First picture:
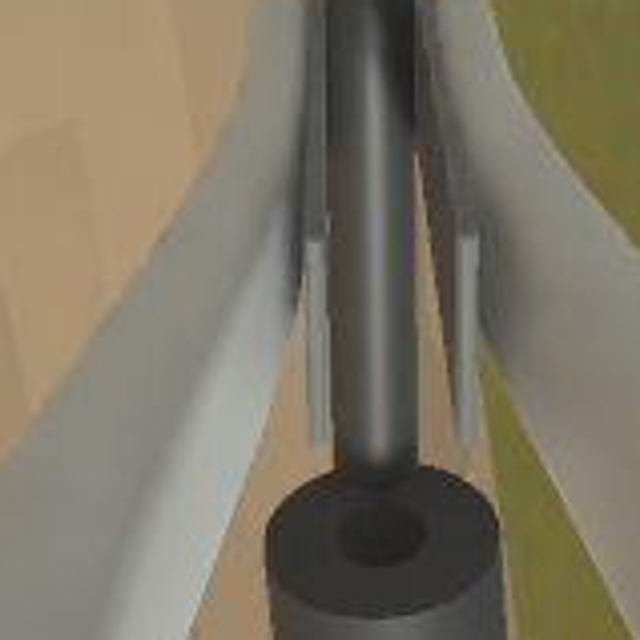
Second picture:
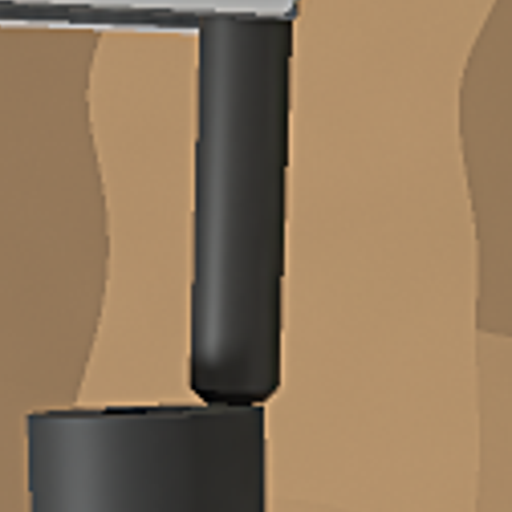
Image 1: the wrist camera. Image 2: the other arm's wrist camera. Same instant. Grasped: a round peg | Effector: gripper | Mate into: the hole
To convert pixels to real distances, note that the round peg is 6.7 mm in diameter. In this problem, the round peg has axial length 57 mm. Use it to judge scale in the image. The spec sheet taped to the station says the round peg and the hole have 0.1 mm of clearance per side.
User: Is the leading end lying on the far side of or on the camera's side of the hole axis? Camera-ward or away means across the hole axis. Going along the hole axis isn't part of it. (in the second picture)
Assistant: far side

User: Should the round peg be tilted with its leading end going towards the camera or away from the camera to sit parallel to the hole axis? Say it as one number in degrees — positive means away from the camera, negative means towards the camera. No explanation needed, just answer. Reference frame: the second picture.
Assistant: -2.9

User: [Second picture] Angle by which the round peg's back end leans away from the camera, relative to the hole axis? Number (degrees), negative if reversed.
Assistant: -2.9

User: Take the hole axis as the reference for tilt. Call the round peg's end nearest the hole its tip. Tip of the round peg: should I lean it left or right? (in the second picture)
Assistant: Right.

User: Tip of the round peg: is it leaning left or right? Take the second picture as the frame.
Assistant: Left.

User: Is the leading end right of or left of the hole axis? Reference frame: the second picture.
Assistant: right

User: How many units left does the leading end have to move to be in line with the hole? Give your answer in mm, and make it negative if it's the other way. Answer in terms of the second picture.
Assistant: 7
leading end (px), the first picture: (375, 472)
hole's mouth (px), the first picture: (381, 534)
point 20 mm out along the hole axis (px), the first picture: (360, 289)
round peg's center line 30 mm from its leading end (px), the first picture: (370, 104)
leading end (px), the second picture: (233, 402)
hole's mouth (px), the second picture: (145, 411)
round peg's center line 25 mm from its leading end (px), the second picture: (244, 57)
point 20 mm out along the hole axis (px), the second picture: (137, 134)
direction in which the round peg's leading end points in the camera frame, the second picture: [-0.02, 0.99, 0.17]
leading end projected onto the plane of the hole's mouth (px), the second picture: (233, 406)
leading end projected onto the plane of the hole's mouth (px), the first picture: (375, 475)

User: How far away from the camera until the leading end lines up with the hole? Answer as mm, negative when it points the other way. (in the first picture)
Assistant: -7

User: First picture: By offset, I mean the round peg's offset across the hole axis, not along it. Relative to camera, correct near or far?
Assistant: Near
